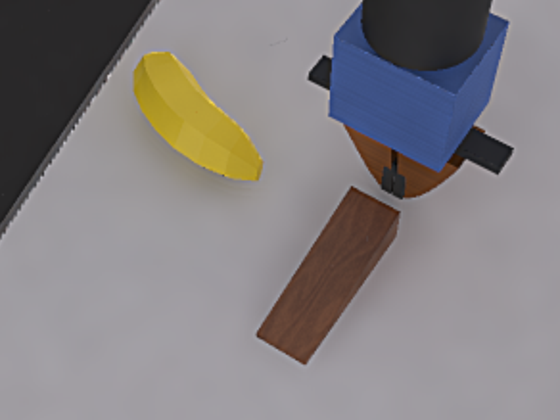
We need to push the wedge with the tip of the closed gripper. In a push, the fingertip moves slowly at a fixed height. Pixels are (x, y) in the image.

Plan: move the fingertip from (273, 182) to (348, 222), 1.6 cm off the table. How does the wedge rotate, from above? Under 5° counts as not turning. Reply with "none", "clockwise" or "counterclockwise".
clockwise
